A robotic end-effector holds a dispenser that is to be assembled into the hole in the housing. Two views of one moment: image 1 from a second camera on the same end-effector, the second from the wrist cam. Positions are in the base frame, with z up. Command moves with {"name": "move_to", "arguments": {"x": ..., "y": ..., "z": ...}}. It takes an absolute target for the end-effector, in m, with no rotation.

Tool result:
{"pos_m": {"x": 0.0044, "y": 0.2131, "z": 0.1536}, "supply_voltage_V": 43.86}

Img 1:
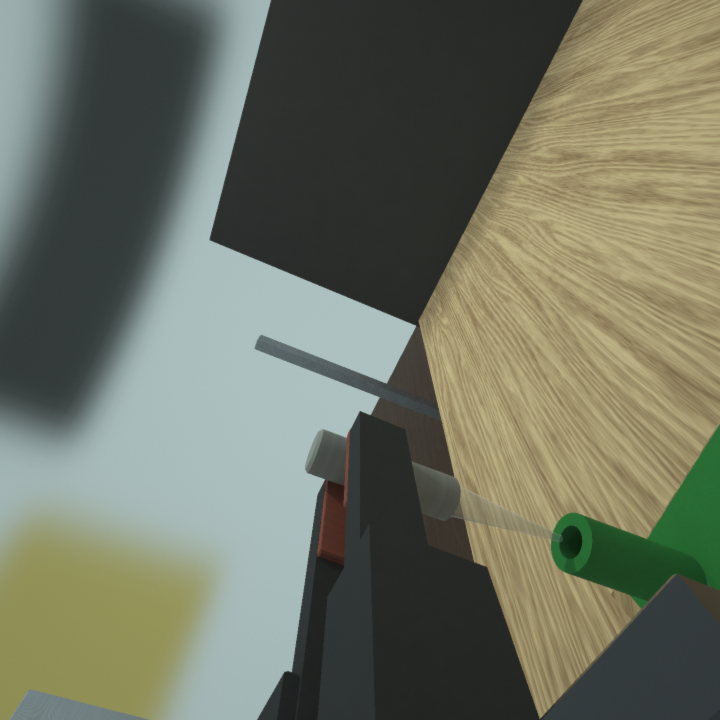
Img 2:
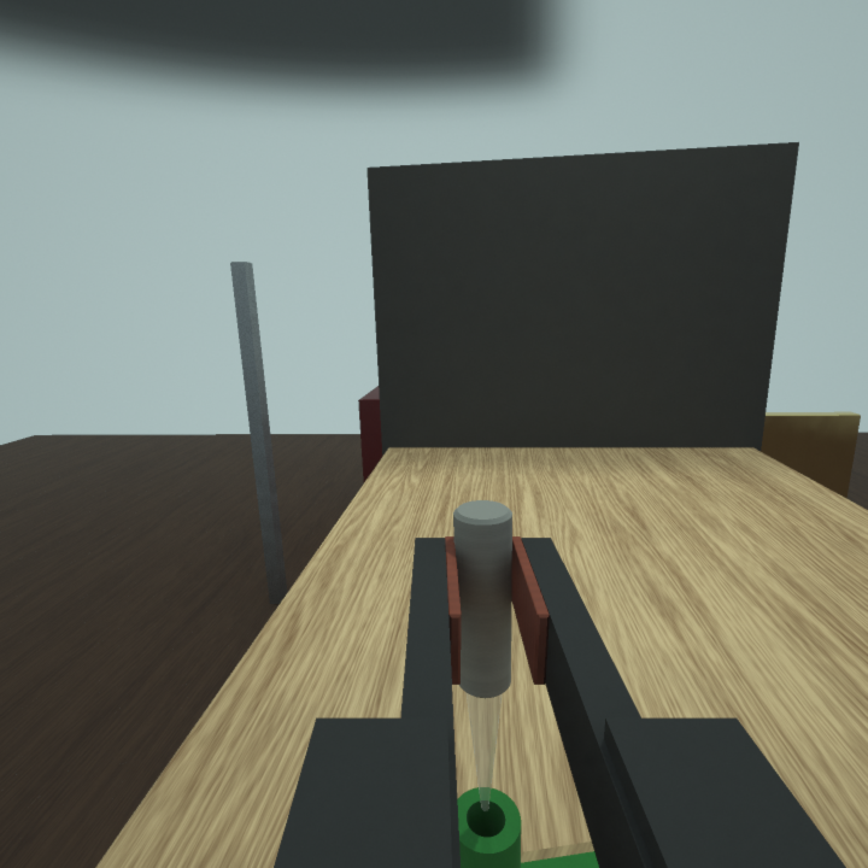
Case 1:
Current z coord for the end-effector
0.1536
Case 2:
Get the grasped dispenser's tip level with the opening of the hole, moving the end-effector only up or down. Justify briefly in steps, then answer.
Now at {"x": 0.0044, "y": 0.2131, "z": 0.1536}
Move by {"x": 0.0000, "y": 0.0000, "z": -0.0035}
x: 0.0044 + 0.0000 = 0.0044
y: 0.2131 + 0.0000 = 0.2131
z: 0.1536 - 0.0035 = 0.1501
Answer: {"name": "move_to", "arguments": {"x": 0.0044, "y": 0.2131, "z": 0.1501}}
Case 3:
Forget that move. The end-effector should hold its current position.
{"name": "move_to", "arguments": {"x": 0.0044, "y": 0.2131, "z": 0.1536}}
